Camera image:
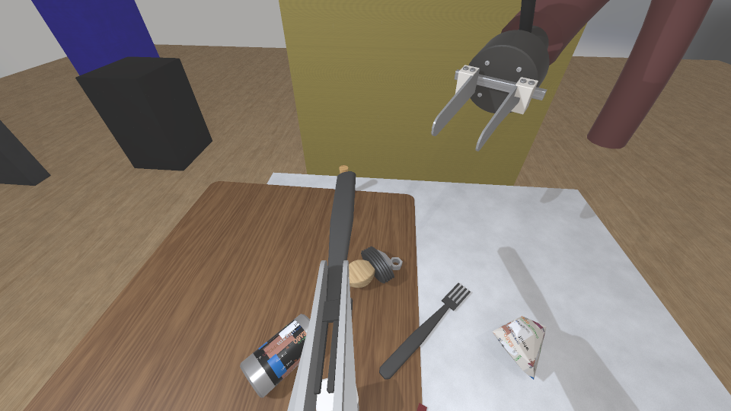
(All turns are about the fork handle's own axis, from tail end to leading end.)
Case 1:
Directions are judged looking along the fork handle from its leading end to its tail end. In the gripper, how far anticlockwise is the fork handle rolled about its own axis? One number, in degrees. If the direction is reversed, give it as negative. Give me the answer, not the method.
-12.3

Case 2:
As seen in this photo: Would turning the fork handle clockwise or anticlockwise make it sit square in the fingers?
Clockwise

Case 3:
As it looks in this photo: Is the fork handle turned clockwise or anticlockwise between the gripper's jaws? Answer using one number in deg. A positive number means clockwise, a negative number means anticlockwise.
-12.3

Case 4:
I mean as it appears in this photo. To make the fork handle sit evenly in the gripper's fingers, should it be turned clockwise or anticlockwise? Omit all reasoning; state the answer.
Clockwise
